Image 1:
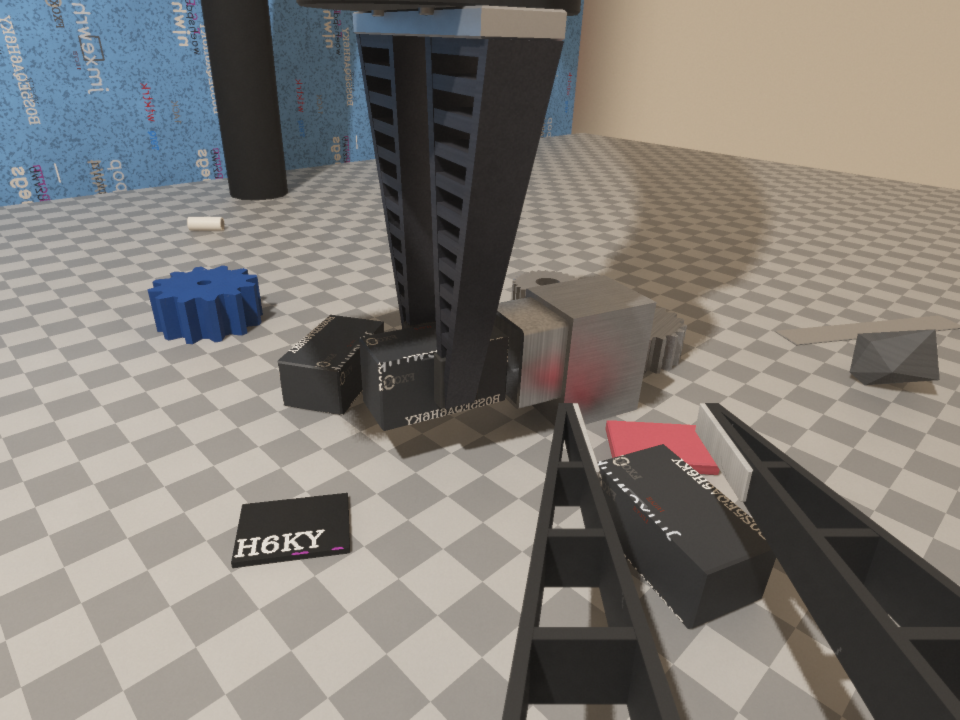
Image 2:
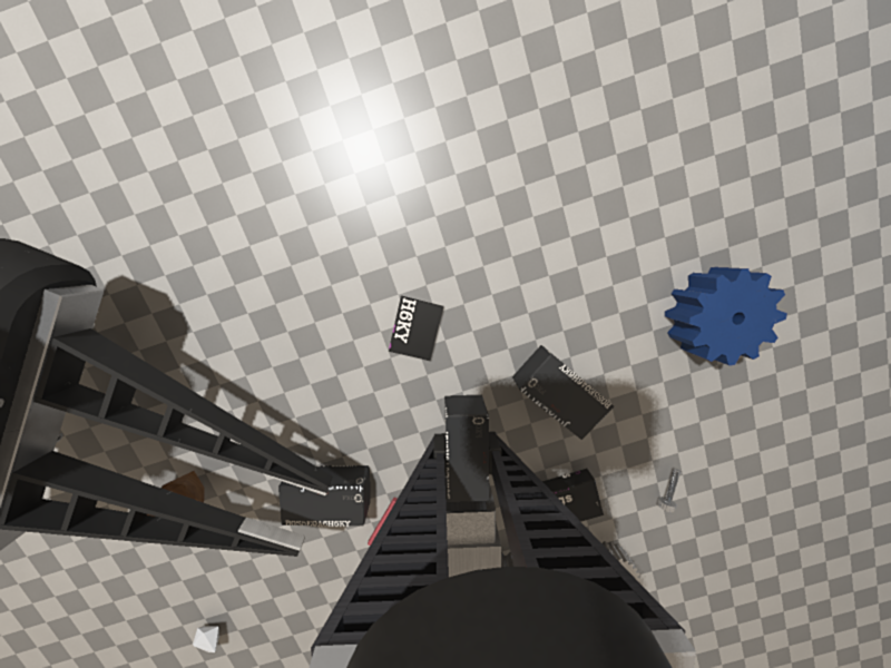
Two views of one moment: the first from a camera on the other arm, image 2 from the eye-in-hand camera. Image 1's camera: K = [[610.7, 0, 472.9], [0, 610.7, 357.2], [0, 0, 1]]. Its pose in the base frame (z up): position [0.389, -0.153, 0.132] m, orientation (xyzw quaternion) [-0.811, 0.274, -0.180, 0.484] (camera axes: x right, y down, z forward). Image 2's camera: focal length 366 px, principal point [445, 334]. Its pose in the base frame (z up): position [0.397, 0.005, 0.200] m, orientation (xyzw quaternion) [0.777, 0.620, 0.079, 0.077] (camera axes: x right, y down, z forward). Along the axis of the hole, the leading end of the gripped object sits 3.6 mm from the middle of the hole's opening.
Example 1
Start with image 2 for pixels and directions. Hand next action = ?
It's lined up and straight, so guide it straight in.
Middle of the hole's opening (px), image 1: [502, 356]
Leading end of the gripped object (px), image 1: [494, 356]
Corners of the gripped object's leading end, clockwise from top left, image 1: [483, 316], [509, 337], [505, 397], [480, 374]
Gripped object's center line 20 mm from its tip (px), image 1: [443, 367]
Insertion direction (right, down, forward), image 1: [0.89, -0.19, 0.41]
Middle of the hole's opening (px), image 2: [466, 492]
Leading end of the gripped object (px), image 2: [466, 486]
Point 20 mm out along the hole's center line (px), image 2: [466, 458]
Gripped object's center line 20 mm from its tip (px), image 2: [466, 452]
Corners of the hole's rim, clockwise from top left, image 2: [444, 476], [484, 475], [492, 509], [445, 511]
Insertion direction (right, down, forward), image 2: [0.02, 0.98, 0.22]
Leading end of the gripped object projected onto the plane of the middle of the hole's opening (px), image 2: [466, 492]
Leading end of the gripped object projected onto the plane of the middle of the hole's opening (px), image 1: [502, 354]
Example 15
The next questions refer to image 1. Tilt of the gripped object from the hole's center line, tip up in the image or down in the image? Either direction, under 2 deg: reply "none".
none
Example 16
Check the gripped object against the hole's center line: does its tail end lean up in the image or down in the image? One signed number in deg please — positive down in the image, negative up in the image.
0
